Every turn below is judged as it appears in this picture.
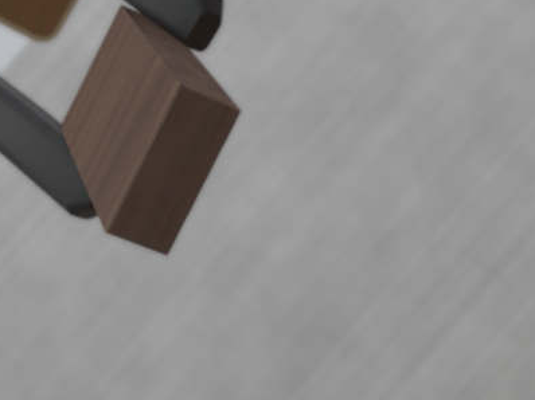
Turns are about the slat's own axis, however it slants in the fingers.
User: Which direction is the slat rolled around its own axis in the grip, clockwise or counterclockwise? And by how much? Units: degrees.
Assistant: 4 degrees counterclockwise
